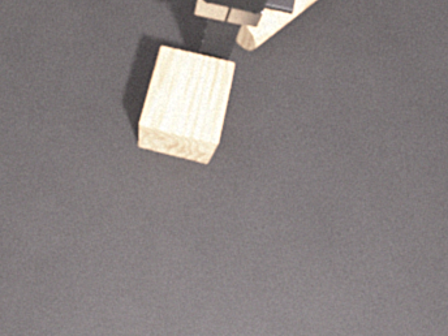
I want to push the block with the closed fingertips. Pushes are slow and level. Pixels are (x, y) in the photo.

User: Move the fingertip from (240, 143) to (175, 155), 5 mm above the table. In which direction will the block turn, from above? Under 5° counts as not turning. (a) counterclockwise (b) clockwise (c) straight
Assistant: b
